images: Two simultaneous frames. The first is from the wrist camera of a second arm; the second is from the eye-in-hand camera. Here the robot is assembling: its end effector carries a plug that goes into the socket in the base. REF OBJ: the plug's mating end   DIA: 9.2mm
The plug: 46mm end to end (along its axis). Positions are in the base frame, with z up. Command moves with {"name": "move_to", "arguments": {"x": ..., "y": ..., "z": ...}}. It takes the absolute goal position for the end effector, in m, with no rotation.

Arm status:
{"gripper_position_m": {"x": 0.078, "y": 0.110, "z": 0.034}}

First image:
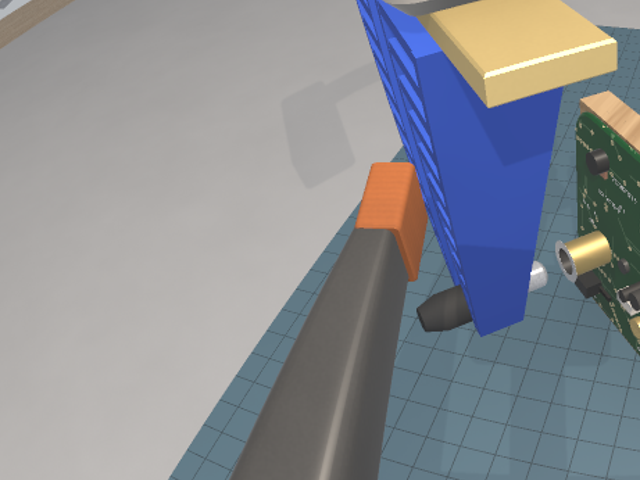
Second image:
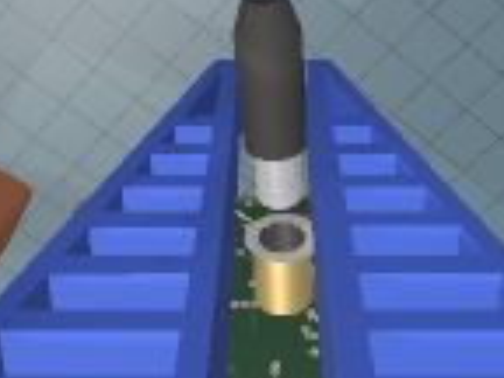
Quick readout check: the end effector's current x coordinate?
0.078 m
